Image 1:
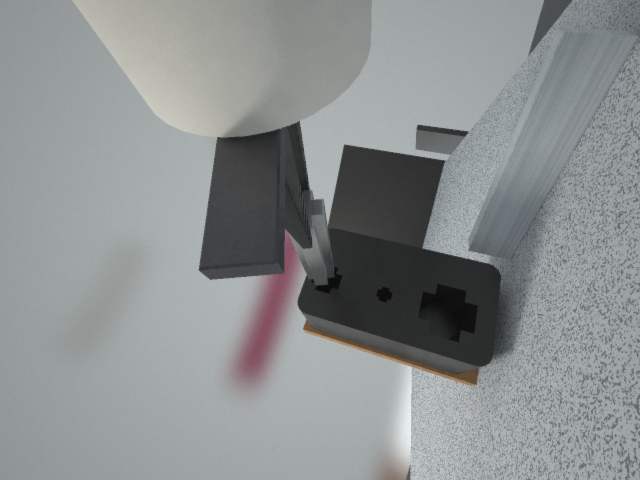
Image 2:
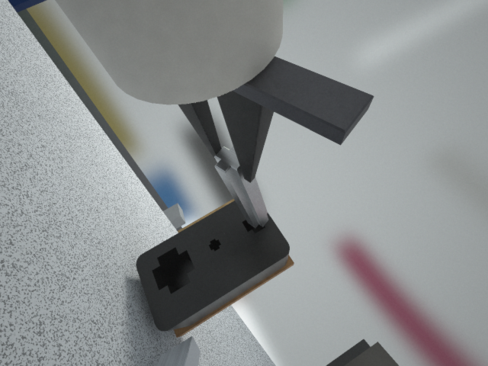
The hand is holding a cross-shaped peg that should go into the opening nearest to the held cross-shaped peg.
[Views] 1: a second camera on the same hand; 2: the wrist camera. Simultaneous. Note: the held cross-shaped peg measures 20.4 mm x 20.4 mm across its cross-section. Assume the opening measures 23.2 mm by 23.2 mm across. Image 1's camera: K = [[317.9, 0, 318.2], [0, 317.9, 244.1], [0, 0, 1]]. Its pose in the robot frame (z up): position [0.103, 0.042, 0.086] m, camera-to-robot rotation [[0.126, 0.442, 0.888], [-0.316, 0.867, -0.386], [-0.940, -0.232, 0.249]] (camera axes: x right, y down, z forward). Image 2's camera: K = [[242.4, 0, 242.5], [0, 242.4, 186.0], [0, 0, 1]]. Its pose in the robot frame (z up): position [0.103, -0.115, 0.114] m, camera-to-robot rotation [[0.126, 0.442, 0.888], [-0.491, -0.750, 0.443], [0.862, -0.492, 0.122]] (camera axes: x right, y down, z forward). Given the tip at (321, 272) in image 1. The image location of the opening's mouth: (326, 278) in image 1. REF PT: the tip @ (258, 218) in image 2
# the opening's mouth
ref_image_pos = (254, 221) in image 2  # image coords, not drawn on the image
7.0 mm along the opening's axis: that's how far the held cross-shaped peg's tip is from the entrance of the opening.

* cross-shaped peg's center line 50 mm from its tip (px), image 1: (315, 251)
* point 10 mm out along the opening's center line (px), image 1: (325, 274)
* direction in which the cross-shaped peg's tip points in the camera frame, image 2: [0.21, 0.46, 0.86]
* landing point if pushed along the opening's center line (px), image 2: (258, 220)
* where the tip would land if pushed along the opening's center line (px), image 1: (322, 275)

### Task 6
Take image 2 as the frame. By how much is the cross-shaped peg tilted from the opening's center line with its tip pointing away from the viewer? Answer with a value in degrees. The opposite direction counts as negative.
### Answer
-3

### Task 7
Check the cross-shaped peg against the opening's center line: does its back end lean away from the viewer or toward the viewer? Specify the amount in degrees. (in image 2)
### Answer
away, 3 deg

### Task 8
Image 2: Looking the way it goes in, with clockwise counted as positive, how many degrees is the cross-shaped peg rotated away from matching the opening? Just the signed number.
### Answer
-21

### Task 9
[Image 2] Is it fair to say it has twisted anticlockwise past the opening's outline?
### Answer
Yes

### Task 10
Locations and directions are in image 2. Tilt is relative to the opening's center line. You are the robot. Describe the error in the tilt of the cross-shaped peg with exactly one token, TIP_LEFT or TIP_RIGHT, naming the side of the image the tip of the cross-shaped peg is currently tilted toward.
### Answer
TIP_RIGHT

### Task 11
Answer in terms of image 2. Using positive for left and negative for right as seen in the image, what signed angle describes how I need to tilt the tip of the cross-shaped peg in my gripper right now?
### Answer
5°

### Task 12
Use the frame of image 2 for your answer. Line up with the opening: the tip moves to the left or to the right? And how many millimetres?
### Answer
left, 4 mm

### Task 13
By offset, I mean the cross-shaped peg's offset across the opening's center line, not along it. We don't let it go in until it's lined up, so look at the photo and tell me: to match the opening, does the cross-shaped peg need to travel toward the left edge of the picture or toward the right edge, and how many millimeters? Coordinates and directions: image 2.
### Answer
Toward the left edge, 4 mm

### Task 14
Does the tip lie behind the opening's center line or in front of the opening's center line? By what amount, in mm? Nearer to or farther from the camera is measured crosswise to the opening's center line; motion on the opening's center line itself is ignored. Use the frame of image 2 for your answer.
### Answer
0 mm
